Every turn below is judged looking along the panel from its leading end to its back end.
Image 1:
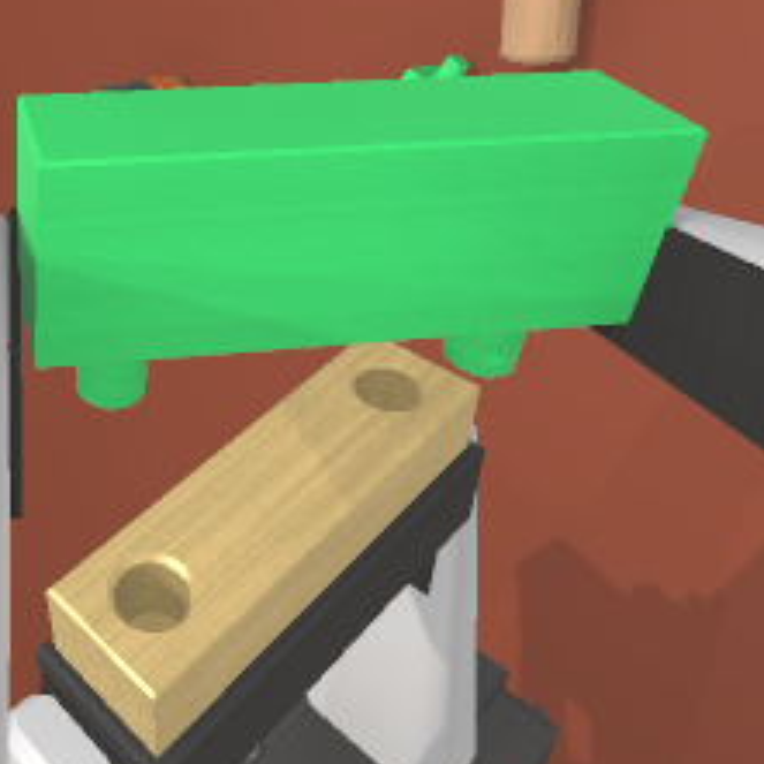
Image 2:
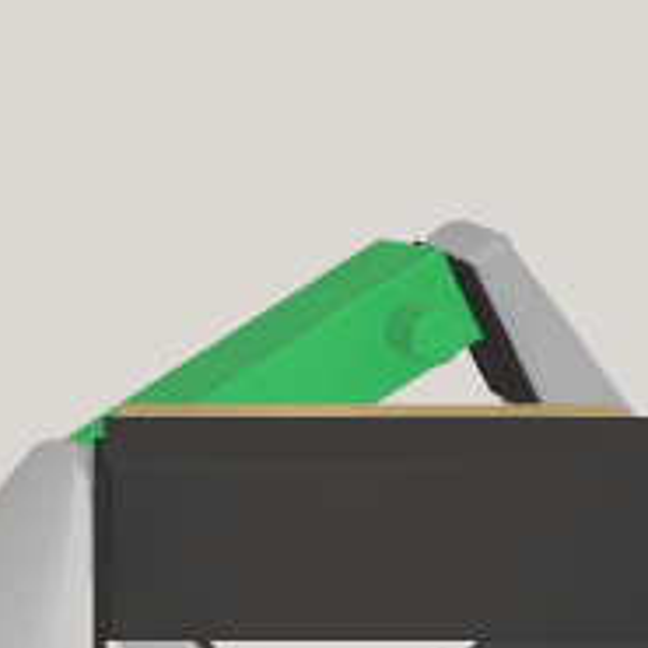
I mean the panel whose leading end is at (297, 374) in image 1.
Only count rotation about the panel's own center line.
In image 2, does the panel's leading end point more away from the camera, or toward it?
Toward

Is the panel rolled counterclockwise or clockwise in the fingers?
Clockwise

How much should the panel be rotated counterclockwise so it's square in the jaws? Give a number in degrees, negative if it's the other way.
6

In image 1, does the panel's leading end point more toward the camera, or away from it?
Away
